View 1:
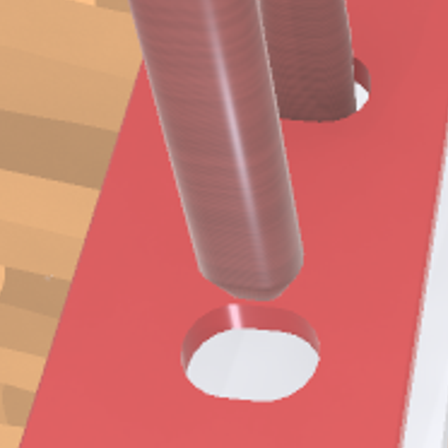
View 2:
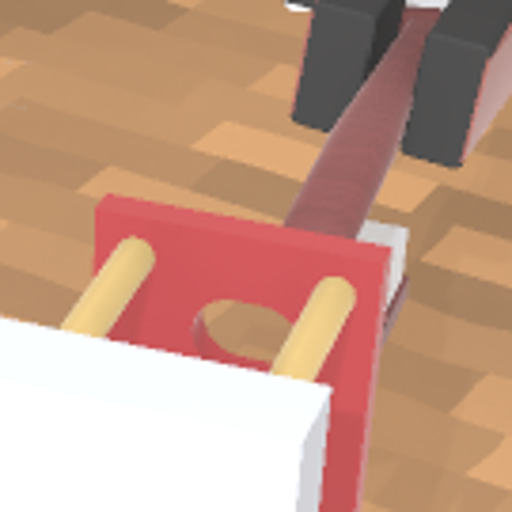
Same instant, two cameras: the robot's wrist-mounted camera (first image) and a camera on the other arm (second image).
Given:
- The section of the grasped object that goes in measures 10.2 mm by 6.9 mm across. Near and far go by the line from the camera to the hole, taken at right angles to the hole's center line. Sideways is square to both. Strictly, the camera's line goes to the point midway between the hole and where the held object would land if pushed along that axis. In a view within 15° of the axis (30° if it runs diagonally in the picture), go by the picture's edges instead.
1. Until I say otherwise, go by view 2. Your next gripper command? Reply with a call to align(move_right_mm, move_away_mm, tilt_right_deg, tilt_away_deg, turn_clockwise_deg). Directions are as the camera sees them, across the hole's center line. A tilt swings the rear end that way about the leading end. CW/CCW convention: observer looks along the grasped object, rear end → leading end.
align(-1.7, -0.3, 2, -1, -3)

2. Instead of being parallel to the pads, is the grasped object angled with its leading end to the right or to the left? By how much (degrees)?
Right, 3 degrees

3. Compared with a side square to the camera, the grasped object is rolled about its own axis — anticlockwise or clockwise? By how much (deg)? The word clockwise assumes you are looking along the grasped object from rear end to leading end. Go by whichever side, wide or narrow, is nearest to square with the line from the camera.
Clockwise, 22 degrees

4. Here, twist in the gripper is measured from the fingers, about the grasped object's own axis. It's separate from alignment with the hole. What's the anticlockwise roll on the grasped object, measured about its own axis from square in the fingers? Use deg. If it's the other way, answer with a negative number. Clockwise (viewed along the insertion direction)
-9
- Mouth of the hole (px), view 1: (250, 351)
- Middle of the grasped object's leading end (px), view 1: (255, 281)
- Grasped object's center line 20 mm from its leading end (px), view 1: (227, 152)
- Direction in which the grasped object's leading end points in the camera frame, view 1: [0.05, 0.68, 0.73]
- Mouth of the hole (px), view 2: (256, 322)
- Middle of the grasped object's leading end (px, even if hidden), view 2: (291, 286)
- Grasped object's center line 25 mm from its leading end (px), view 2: (335, 199)
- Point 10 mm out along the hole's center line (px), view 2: (278, 284)
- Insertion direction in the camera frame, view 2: [-0.36, 0.57, -0.74]
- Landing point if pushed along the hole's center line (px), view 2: (266, 330)
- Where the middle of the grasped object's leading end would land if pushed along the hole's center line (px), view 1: (266, 345)
